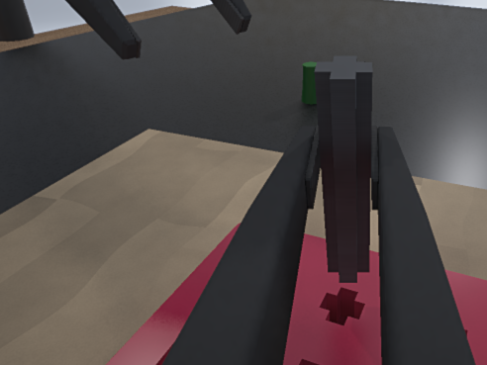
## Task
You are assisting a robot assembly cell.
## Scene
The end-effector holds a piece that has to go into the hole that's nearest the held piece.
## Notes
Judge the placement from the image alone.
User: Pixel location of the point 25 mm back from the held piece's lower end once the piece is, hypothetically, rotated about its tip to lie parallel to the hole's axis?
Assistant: [350, 215]

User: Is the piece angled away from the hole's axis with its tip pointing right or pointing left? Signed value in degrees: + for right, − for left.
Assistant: 2

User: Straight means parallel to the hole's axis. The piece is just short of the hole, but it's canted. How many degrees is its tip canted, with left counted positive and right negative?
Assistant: -2°

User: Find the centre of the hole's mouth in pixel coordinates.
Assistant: [342, 305]

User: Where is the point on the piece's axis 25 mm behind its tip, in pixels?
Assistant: [347, 220]

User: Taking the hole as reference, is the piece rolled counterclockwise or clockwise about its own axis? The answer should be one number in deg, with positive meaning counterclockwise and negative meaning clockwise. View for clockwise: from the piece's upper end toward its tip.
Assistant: 18

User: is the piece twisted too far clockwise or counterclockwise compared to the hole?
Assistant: counterclockwise

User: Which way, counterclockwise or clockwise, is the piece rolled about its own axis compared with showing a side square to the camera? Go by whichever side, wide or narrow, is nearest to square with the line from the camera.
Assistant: clockwise

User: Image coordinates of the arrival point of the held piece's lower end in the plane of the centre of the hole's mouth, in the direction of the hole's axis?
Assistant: [348, 300]

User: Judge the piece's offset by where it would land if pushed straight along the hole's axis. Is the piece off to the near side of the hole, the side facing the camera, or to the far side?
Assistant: far

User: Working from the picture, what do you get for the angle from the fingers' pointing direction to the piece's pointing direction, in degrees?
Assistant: 88

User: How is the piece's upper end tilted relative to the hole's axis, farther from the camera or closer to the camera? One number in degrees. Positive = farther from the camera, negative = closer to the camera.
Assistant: -6

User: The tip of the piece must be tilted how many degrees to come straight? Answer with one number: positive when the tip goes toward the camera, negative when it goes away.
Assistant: +6°

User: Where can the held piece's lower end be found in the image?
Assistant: [349, 265]
